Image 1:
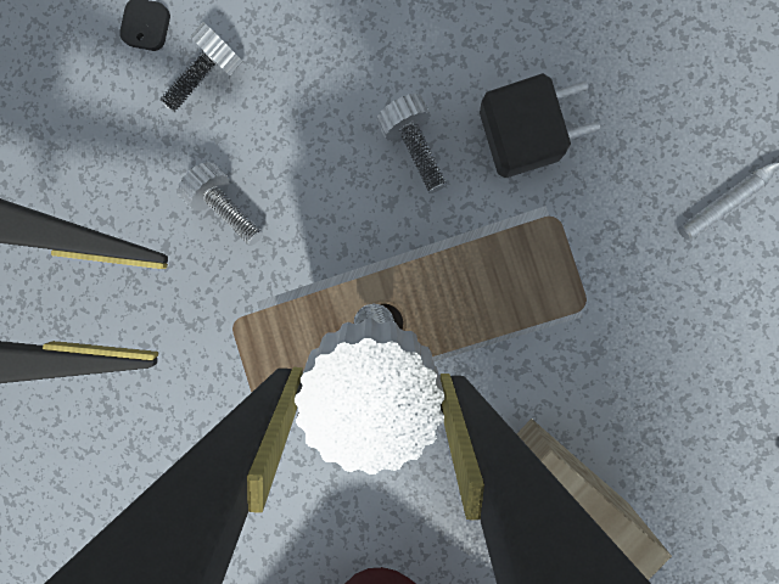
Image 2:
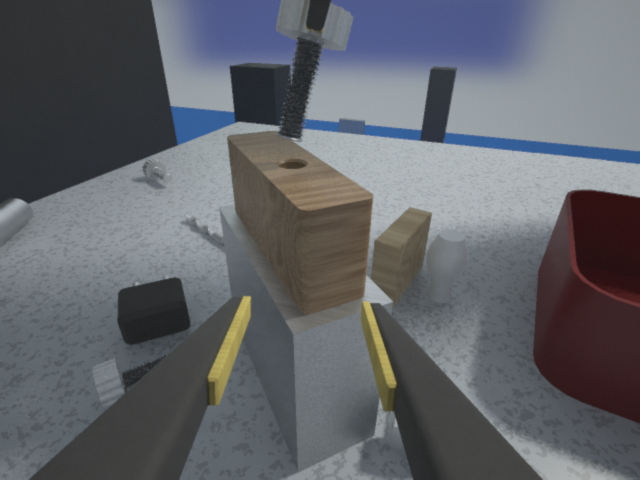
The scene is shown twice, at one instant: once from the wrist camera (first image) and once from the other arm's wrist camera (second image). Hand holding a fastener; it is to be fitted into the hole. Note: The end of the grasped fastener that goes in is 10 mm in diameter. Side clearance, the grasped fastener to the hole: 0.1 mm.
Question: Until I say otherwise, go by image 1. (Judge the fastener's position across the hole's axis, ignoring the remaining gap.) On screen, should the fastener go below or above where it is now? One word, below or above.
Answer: below
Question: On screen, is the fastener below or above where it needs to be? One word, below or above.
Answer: above
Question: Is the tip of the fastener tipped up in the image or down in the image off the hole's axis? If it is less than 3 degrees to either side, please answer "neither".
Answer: Up
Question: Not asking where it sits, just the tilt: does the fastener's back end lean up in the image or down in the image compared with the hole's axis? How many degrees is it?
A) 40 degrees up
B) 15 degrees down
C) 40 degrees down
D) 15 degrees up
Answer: B
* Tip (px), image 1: (374, 322)
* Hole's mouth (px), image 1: (383, 323)
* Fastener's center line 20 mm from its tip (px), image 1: (372, 354)
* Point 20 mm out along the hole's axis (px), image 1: (370, 329)
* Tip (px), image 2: (289, 138)
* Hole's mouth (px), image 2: (292, 163)
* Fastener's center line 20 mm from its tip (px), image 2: (301, 80)
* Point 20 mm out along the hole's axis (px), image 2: (290, 108)
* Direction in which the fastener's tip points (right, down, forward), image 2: [-0.25, 0.91, 0.33]
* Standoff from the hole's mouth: 9.8 mm
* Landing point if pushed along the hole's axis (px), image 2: (289, 164)
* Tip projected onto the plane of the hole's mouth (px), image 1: (379, 319)
